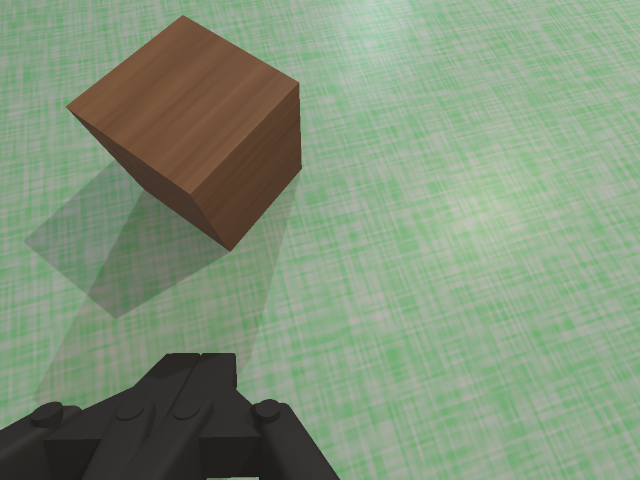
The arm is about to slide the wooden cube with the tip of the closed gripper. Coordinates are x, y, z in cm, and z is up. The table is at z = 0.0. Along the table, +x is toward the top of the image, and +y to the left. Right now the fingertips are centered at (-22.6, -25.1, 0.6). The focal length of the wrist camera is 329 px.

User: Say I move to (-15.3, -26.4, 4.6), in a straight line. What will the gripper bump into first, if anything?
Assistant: The wooden cube

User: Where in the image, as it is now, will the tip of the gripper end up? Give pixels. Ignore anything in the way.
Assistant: (246, 18)

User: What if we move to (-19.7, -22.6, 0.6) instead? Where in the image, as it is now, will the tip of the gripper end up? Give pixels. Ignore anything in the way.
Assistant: (125, 259)
